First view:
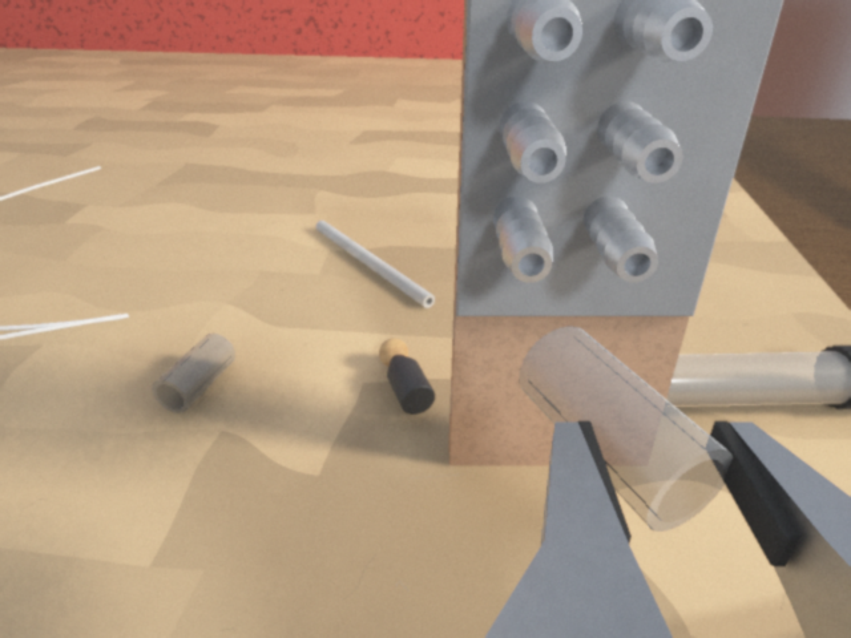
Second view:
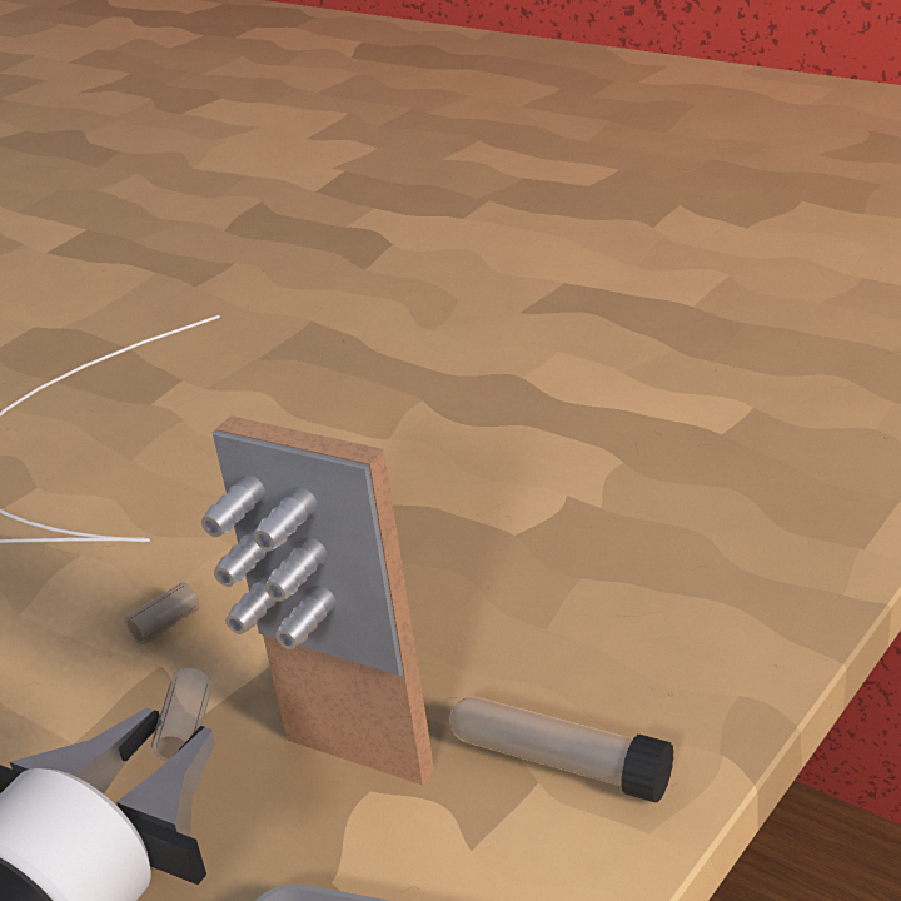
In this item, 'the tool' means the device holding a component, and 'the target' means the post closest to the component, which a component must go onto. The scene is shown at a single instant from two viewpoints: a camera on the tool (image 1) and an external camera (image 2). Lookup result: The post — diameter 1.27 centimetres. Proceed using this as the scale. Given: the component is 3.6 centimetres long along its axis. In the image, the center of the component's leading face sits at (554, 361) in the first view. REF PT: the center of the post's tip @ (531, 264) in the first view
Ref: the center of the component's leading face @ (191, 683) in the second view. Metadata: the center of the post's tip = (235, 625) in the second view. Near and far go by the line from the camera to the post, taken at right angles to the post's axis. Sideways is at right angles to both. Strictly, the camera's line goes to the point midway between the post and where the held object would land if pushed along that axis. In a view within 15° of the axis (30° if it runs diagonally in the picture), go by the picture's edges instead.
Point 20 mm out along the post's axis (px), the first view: (546, 308)
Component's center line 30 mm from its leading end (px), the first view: (663, 465)
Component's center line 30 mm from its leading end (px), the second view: (176, 737)
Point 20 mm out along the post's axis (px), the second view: (207, 654)
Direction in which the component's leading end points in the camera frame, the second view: [0.06, -0.58, 0.82]
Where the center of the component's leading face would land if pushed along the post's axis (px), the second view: (237, 634)
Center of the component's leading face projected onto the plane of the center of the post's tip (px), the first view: (529, 283)

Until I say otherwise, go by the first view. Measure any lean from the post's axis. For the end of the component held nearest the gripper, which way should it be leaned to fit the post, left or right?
left

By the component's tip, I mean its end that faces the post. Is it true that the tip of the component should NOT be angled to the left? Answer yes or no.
yes

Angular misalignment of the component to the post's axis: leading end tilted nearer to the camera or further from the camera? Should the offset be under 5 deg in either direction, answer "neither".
Nearer

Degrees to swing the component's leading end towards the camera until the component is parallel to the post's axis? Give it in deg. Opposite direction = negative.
-11

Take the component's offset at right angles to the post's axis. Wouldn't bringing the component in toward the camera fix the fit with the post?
Yes

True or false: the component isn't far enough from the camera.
False
